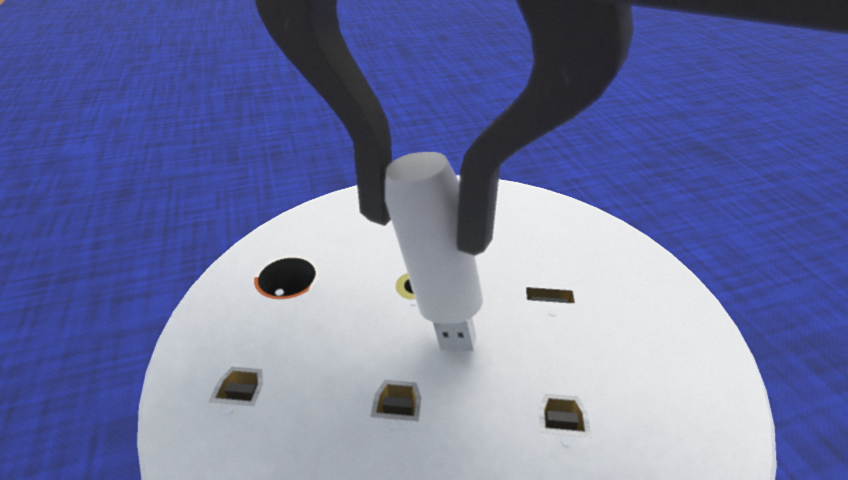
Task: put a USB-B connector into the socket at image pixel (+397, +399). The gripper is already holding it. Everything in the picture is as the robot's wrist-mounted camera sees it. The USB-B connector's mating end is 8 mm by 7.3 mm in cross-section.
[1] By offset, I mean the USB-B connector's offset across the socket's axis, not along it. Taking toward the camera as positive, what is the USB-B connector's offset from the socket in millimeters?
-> -15.2 mm
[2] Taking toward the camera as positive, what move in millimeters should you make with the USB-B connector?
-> 15.2 mm
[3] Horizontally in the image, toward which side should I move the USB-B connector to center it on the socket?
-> The left.
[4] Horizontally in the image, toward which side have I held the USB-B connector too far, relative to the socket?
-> The right.
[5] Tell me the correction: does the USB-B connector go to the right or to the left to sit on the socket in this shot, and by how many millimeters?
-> To the left, 14.1 millimeters
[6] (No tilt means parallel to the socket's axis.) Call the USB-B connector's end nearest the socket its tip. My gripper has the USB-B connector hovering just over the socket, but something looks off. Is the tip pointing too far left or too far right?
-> Too far right.
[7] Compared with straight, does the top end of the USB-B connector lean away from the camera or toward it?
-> away
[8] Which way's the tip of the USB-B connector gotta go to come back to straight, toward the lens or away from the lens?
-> Away
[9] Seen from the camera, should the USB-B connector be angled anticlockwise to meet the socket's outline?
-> Yes
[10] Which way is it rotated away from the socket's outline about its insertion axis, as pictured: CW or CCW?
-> CW
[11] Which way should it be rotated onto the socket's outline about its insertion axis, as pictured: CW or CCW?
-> CCW
